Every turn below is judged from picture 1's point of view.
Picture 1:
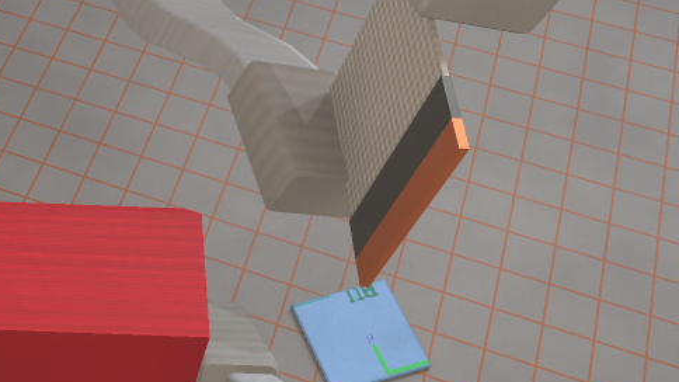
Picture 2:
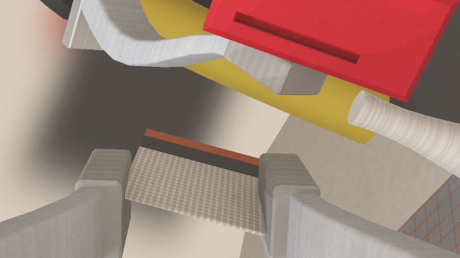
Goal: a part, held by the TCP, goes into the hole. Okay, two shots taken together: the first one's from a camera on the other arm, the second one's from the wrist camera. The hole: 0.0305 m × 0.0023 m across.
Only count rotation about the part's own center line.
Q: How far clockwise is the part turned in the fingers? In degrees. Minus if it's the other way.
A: -12
